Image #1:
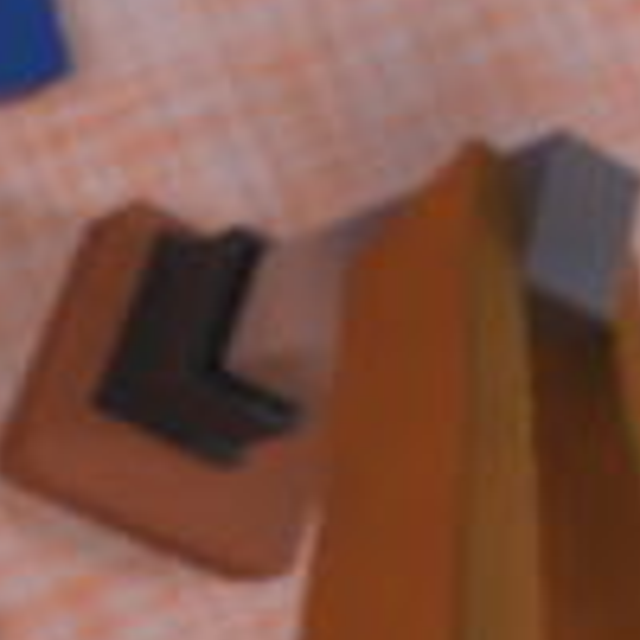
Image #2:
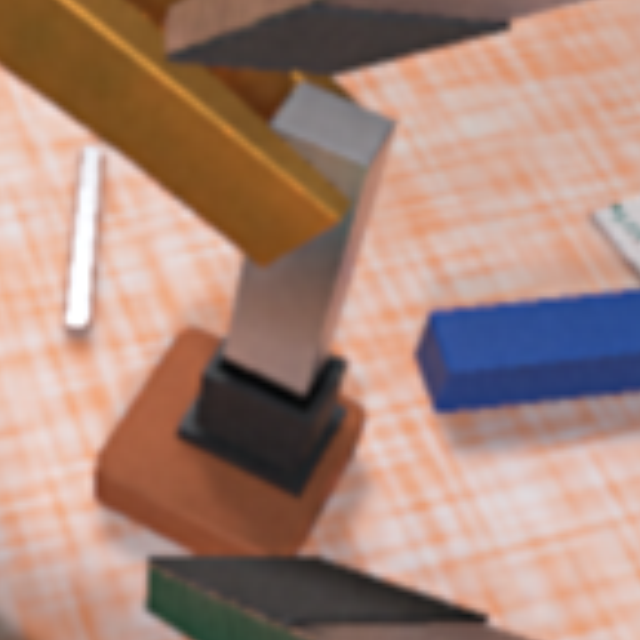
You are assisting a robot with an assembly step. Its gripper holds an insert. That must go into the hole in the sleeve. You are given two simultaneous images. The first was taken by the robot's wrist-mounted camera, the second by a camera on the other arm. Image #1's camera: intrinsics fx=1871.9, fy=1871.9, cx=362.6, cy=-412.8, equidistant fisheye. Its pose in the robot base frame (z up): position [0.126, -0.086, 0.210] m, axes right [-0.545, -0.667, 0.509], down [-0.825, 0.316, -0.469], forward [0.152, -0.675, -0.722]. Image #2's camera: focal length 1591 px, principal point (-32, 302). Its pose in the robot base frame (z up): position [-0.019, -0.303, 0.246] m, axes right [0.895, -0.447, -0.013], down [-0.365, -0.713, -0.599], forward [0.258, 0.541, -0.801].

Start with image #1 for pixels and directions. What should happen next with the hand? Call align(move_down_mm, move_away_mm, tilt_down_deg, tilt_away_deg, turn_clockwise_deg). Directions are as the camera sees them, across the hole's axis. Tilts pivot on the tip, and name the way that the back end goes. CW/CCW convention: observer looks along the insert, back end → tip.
align(-0.3, 0.3, 0, 0, 0)
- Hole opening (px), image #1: (267, 328)
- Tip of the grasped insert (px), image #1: (279, 328)
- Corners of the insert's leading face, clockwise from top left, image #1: (263, 250), (336, 288), (296, 405), (220, 369)
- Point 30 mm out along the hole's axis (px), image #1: (408, 284)
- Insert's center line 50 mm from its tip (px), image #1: (541, 241)
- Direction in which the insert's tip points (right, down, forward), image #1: [-0.51, 0.47, 0.72]
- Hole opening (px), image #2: (275, 366)
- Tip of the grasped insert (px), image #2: (276, 354)
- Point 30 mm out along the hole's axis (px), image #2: (303, 257)
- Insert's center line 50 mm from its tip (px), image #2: (326, 154)
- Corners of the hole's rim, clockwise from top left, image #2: (246, 320), (337, 363), (307, 414), (214, 369)
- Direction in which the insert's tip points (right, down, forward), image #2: [0.01, 0.60, 0.80]
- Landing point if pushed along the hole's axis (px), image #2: (273, 365)
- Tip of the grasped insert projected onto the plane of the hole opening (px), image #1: (266, 332)
